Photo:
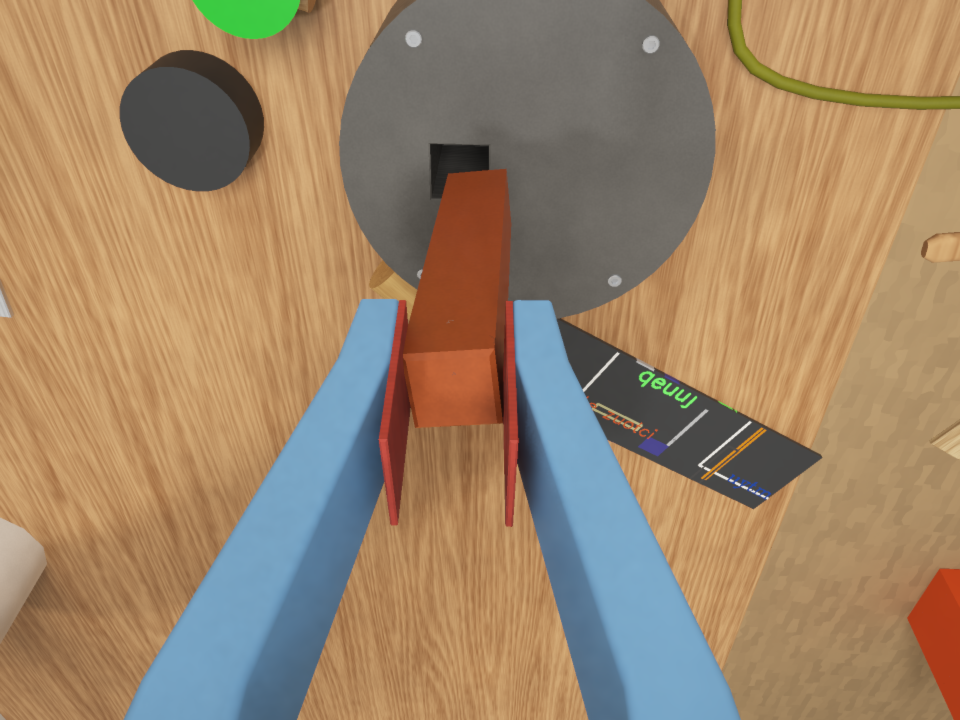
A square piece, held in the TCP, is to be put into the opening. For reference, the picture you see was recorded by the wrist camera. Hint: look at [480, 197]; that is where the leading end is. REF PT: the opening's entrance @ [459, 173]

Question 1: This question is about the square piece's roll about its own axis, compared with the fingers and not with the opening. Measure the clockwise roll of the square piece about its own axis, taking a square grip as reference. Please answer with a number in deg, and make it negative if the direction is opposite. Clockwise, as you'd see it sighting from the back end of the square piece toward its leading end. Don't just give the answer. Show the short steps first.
Across its leading end, its midline runs from [455, 200] to [505, 195]
Square in the fingers, that would run from [455, 197] to [505, 198]
So it's rolled about 6° anticlockwise
Answer: -6
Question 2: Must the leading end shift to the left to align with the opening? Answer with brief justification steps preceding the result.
Leading end at [480, 197], opening at [459, 173]
Gap along the axis ≈ 24.4 mm
Pushed straight in, it lands at [483, 164]
Its miss has a component of 22.7 px to the right
Scale that way ≈ 2.98 px/mm
Offset = 22.7 / 2.98 = 7.6 mm
Answer: Yes
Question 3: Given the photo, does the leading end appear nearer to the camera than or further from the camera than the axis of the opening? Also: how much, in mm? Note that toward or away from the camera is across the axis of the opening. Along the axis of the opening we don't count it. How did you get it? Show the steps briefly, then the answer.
Leading end at [480, 197], opening at [459, 173]
Gap along the axis ≈ 24.4 mm
Pushed straight in, it lands at [483, 164]
Its miss has a component of 11.5 px nearer to the camera
Scale that way ≈ 2.8 px/mm
Offset = 11.5 / 2.8 = 4.1 mm
Answer: Nearer, 4.1 mm
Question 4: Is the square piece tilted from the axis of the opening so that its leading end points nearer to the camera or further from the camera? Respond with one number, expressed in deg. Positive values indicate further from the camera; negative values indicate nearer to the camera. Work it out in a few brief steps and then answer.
If it were straight, the square piece would be seen about 27° from end-on
It's seen about 21° from end-on
Its back end leans 27 - 21 = 6° nearer to the camera, so its leading end points further from the camera
Answer: 6
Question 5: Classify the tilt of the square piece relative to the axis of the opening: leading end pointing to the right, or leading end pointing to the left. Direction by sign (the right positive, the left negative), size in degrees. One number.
1
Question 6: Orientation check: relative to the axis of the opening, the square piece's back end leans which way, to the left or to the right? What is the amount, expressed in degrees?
Left, 1 deg
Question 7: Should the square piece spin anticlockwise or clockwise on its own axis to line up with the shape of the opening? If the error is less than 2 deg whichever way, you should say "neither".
Clockwise
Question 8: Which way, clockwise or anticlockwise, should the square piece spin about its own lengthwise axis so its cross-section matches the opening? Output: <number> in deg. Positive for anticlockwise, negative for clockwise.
-7
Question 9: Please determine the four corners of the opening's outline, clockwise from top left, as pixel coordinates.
[429, 144], [489, 146], [488, 200], [431, 198]
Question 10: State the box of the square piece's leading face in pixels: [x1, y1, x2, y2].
[452, 171, 507, 223]
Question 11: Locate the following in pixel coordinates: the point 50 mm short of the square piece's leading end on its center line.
[470, 270]
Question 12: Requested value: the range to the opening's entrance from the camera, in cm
25.2 cm
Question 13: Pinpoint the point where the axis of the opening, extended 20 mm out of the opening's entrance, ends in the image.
[455, 200]
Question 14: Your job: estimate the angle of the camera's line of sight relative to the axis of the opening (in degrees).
25 deg
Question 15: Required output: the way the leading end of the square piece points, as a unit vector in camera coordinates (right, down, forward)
[0.05, -0.55, 0.83]
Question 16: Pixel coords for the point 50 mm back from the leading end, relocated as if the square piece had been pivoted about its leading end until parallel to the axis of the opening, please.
[472, 287]
